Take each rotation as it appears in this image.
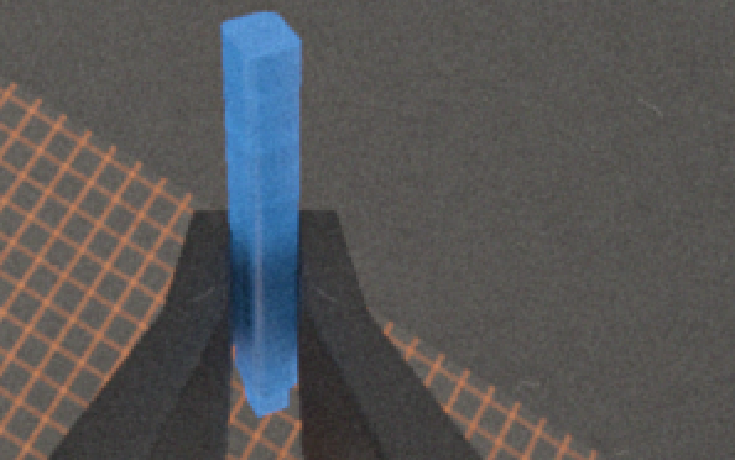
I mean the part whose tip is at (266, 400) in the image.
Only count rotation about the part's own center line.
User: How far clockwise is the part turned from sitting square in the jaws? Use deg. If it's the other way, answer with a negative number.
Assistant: -25
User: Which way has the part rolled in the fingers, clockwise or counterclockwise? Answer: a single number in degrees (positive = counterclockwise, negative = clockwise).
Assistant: +25
